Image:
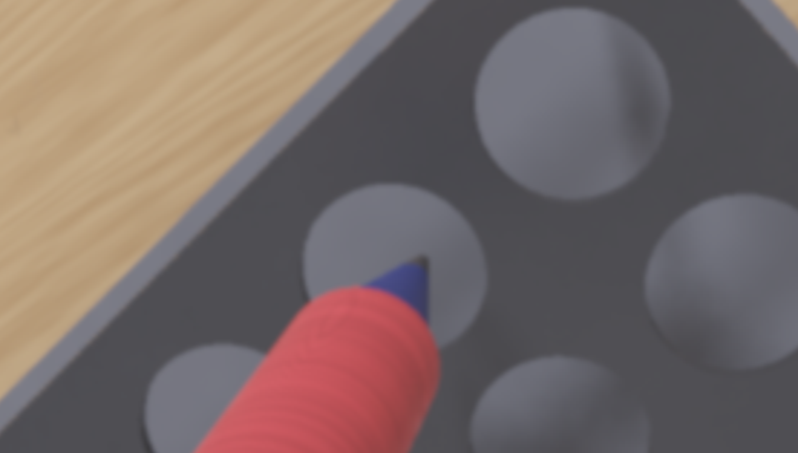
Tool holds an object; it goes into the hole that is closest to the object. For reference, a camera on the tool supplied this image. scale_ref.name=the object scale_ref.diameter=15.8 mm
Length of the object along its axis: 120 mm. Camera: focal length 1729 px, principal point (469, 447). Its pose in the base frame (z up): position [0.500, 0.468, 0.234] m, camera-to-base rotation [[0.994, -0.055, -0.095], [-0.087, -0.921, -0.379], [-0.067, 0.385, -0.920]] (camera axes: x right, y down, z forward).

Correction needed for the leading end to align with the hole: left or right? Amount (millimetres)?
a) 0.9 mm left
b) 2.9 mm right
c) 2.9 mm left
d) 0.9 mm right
c
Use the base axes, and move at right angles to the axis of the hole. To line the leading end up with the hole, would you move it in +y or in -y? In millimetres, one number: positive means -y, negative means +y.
+4.6
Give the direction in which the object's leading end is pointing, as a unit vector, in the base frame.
[0.07, -0.01, -1.00]
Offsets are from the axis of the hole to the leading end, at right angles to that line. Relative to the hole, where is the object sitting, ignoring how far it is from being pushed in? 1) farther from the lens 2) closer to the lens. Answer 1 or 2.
2
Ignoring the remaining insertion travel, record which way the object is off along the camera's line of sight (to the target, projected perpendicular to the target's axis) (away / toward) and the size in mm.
Toward, 6.3 mm
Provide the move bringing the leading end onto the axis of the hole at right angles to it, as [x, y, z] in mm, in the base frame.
[-5.2, -4.6, 0.0]
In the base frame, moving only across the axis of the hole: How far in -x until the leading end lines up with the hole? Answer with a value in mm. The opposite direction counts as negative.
+5.2
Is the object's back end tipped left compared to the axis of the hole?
yes
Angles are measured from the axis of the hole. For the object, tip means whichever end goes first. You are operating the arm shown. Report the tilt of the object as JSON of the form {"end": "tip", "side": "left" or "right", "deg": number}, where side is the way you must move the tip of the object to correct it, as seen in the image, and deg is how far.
{"end": "tip", "side": "left", "deg": 4}
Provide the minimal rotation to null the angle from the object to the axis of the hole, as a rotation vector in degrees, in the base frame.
[1, 4, 0]
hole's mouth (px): (392, 276)
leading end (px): (422, 260)
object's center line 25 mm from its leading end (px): (383, 326)
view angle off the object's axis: 19°
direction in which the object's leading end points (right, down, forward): [0.14, -0.38, 0.91]
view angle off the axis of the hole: 18°
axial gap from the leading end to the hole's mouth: 9.7 mm
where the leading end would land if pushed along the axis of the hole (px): (430, 238)
